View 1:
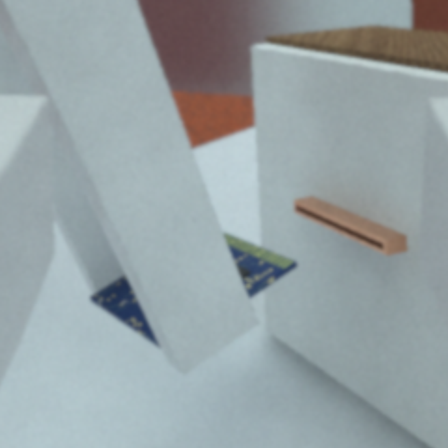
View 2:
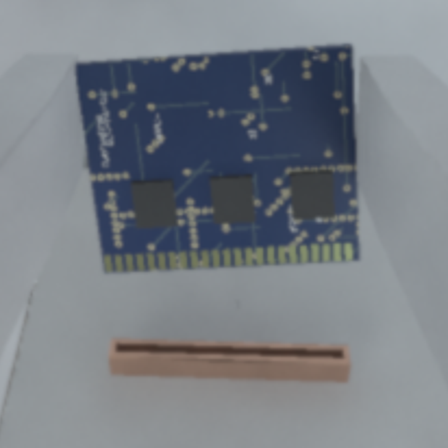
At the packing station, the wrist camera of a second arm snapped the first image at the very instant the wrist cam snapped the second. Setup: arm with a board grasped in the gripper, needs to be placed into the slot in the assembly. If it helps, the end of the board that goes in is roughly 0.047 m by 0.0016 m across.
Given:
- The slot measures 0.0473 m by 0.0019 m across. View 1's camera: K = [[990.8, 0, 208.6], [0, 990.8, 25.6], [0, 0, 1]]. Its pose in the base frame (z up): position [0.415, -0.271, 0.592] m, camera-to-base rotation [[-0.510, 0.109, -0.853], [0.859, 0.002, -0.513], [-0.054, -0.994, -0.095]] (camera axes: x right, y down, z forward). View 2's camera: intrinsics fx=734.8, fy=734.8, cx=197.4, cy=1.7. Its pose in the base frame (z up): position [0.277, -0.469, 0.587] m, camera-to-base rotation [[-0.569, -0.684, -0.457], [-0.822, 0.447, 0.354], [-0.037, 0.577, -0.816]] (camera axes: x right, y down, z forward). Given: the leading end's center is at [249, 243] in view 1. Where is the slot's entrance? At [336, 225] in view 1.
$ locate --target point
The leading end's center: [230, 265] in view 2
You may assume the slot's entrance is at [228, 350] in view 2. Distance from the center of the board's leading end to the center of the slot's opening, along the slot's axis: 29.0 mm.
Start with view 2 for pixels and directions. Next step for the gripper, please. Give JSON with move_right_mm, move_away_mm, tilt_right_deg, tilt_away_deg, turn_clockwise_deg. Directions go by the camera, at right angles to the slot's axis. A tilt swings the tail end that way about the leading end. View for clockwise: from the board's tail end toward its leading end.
{"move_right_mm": 0.0, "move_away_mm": 0.0, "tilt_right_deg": 5, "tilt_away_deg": -18, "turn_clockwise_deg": 1}
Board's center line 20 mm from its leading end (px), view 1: [191, 280]
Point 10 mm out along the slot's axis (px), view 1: [306, 231]
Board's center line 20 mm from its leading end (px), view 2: [222, 168]
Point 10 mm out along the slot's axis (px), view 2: [229, 323]
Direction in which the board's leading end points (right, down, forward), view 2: [0.09, 0.95, 0.28]
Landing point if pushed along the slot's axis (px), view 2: [228, 350]
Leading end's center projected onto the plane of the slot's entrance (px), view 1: [336, 225]
